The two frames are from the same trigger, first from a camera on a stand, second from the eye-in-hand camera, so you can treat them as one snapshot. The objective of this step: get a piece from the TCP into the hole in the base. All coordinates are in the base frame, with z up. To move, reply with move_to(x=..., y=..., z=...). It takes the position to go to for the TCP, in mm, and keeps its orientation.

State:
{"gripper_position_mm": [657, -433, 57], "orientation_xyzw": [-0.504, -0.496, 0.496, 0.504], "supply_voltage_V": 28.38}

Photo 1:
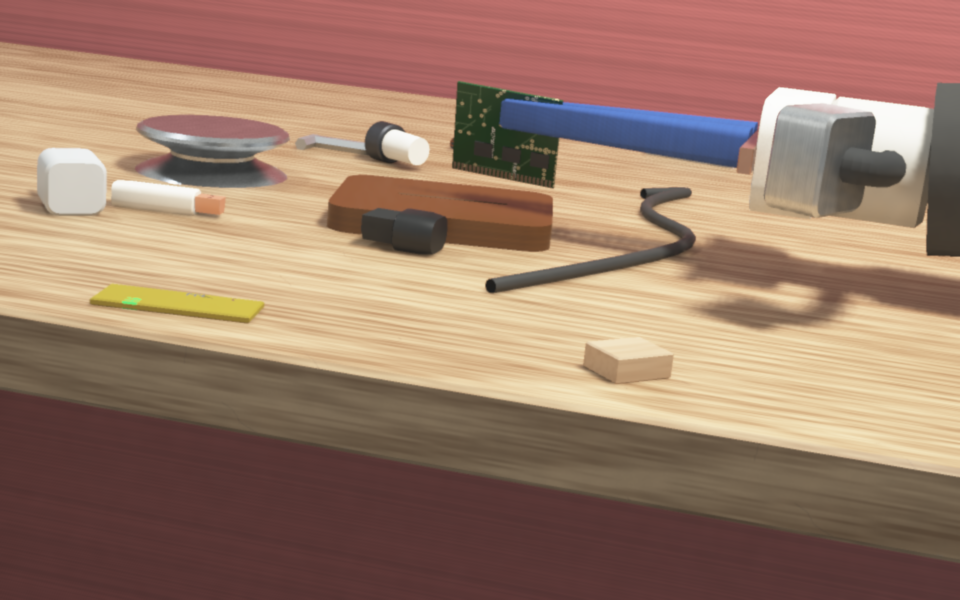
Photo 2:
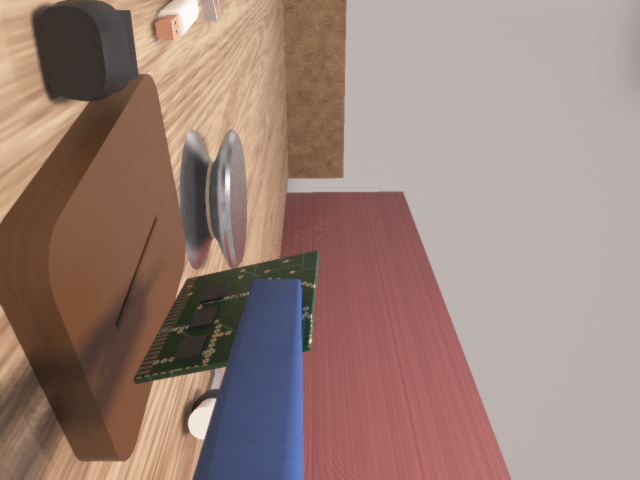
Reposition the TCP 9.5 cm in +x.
move_to(x=752, y=-433, z=57)
